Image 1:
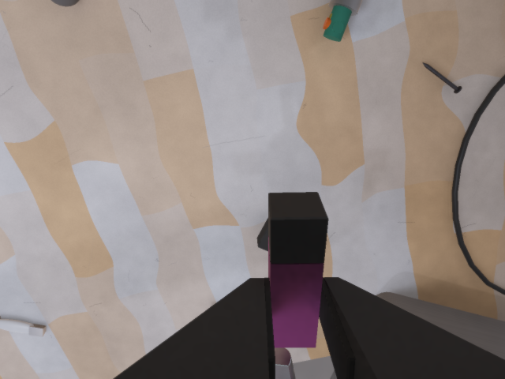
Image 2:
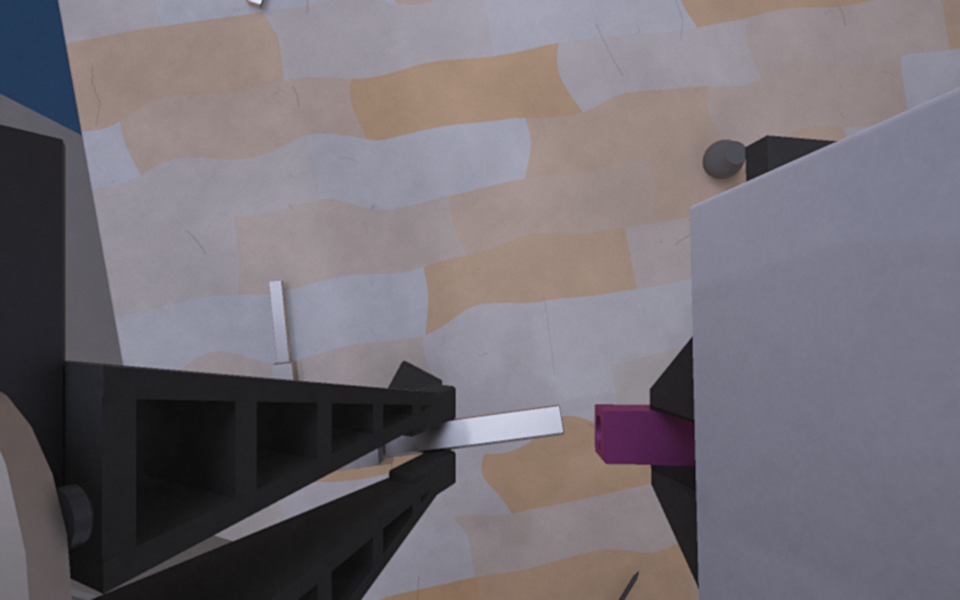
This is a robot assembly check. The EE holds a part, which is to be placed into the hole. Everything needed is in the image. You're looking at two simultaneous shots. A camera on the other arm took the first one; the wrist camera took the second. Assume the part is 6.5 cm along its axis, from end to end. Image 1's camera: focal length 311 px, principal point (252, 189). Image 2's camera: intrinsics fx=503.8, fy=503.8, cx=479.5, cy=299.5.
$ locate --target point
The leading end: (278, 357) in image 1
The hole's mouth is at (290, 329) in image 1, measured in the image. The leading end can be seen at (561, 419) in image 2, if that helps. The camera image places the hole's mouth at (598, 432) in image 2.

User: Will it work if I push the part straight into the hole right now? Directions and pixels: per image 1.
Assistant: No. Tilt the part's tail end 8 degrees to the left and 5 degrees toward the viewer, pivoting on its leading end. Turn it 12 degrees clockwise, as seen from its tail end. Shift the part 3.2 mm to the right and 2.6 mm away from the viewer. Then slide it straight in.
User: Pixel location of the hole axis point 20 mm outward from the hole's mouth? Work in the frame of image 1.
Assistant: (288, 372)
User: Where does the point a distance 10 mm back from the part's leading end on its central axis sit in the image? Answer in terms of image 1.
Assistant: (283, 376)
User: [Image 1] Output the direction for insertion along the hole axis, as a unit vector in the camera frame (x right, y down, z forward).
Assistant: [-0.02, -0.89, -0.45]
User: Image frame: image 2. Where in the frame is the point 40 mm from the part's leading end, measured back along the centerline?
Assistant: (406, 440)
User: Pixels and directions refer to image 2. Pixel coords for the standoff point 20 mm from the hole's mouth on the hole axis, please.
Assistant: (519, 431)
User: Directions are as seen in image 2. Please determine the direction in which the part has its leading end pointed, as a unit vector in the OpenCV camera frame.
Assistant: [0.98, -0.16, -0.10]
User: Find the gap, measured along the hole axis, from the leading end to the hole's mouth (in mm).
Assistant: 9.6 mm
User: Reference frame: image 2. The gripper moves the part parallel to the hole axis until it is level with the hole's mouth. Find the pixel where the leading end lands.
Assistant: (600, 420)
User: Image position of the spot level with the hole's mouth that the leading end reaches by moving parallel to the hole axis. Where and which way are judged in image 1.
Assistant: (279, 336)
